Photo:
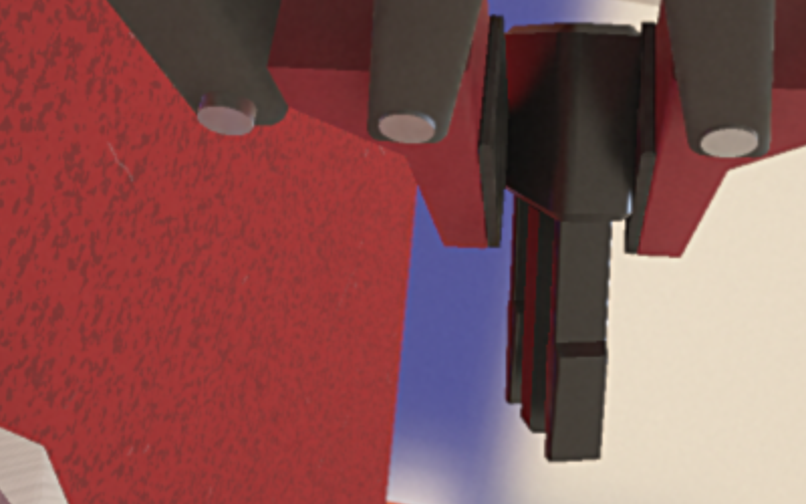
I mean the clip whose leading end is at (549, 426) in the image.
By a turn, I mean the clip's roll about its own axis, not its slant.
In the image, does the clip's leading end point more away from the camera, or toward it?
away
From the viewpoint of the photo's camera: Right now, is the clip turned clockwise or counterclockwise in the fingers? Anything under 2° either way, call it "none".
counterclockwise
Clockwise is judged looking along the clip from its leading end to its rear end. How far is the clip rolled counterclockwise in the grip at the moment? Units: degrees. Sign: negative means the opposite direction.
-17
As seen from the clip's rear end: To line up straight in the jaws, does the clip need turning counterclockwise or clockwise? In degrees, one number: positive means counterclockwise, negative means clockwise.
-17
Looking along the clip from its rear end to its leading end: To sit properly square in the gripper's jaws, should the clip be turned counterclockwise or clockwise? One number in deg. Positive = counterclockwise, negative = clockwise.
-17
